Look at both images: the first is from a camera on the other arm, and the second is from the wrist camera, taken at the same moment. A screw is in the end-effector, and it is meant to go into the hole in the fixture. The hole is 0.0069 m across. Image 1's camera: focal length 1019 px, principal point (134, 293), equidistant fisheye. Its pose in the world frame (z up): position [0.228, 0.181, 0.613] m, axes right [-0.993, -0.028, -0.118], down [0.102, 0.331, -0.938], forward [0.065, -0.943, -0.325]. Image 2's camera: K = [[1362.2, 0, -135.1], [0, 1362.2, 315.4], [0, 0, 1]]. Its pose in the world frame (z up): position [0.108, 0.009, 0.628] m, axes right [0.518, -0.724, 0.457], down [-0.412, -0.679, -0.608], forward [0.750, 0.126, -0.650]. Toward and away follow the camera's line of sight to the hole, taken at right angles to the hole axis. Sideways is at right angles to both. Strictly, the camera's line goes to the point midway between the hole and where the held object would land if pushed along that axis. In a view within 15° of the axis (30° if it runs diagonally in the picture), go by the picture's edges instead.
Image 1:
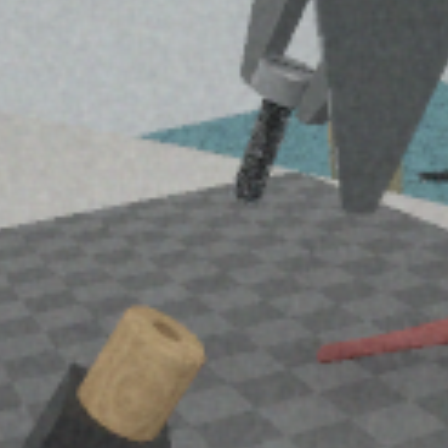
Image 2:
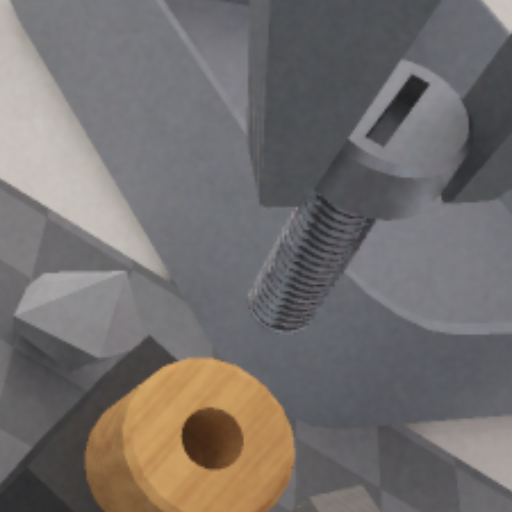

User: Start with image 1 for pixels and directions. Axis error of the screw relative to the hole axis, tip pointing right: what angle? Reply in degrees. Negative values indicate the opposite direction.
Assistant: 11
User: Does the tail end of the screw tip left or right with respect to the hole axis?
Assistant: left
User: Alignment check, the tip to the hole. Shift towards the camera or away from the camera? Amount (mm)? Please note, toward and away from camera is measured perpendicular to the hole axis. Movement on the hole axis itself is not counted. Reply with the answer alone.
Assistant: away, 7.5 mm
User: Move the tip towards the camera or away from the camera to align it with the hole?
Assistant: away
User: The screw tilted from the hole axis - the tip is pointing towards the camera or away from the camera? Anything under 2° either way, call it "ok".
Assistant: away
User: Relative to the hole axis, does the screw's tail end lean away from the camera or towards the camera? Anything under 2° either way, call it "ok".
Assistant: towards
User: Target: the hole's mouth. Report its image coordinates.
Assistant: (166, 330)
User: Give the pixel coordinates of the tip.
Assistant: (244, 197)
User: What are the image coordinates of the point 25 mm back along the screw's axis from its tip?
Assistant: (289, 73)
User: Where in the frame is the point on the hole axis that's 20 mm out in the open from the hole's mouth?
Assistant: (218, 247)
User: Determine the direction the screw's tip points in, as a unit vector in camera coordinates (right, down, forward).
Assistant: [-0.27, 0.82, 0.51]
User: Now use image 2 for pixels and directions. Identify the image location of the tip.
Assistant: (279, 307)
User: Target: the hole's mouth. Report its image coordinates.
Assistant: (212, 438)
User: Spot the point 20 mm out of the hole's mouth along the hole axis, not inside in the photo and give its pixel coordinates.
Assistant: (275, 406)
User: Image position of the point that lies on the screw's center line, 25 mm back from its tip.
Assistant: (389, 123)
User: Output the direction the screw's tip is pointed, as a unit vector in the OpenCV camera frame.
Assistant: [-0.07, 0.53, 0.85]
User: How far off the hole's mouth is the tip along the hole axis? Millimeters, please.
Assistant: 32.4 mm
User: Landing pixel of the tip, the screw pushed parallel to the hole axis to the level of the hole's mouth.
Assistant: (176, 379)
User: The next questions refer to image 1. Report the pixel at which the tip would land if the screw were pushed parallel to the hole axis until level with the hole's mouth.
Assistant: (156, 338)
